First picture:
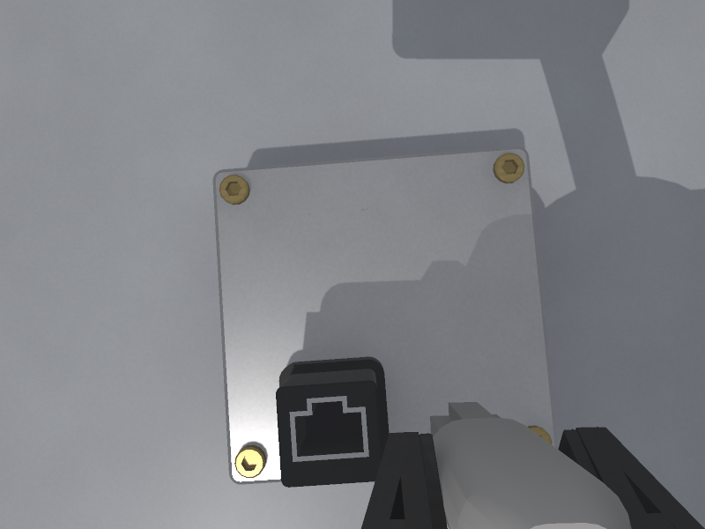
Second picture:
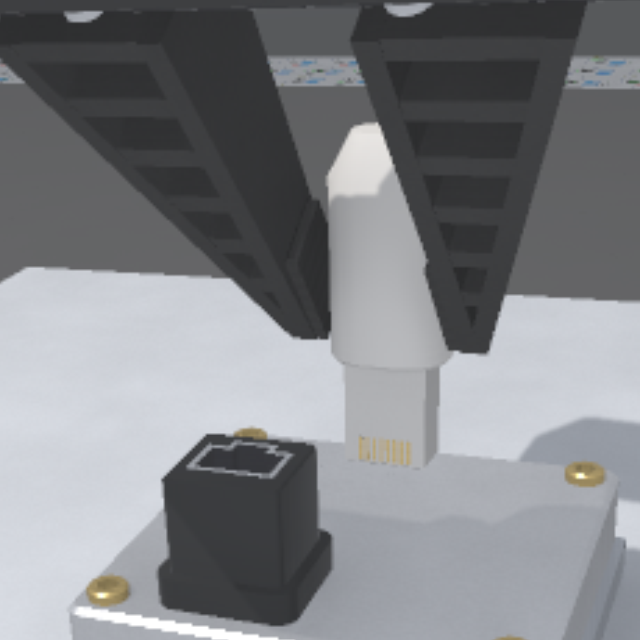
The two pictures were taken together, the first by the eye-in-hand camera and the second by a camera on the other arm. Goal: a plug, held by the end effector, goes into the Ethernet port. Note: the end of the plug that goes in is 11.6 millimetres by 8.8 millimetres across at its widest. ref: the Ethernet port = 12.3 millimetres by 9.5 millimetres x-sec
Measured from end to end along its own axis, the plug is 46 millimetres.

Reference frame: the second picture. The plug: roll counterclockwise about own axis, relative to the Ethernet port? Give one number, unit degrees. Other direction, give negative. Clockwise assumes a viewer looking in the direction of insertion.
-2
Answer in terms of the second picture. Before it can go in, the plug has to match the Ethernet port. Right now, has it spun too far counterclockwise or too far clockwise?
clockwise
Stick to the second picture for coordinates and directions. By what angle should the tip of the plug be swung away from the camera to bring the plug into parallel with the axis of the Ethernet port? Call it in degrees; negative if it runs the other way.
1
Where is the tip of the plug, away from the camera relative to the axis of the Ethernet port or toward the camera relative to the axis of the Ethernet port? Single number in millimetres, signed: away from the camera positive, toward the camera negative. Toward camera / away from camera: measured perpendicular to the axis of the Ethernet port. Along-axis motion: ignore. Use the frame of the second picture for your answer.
-9
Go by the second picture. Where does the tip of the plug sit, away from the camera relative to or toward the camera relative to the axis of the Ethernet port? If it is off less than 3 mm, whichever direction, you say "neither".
toward
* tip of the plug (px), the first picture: (463, 434)
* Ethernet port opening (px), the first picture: (329, 434)
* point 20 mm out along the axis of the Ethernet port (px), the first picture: (319, 471)
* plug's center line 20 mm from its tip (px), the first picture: (492, 470)
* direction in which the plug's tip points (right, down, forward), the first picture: [0.02, 0.08, 1.00]
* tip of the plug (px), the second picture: (392, 456)
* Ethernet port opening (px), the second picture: (240, 460)
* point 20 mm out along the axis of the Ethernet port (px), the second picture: (232, 335)
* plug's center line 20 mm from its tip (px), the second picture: (391, 322)
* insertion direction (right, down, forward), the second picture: [0.08, 0.89, 0.44]
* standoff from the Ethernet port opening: 4 mm
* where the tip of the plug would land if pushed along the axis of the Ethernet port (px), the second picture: (392, 479)
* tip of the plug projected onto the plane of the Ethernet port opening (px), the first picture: (459, 428)
